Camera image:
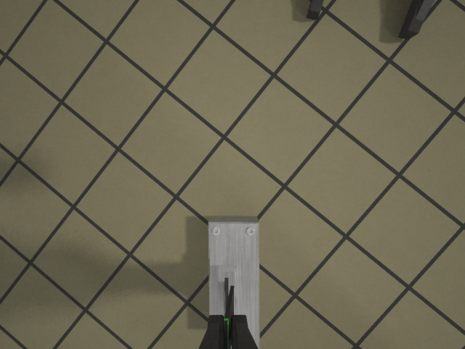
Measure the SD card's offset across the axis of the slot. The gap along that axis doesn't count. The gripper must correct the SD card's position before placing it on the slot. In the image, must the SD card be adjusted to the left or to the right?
To the left
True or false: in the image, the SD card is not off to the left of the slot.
True
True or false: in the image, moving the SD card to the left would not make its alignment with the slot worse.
True
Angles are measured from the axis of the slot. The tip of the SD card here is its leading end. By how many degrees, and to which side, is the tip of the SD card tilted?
2° to the right
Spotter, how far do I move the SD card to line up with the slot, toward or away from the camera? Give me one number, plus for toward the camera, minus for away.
+1.4 mm
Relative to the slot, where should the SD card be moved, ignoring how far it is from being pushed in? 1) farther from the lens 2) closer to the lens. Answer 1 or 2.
2
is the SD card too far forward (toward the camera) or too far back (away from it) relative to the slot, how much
too far back, 1.4 mm
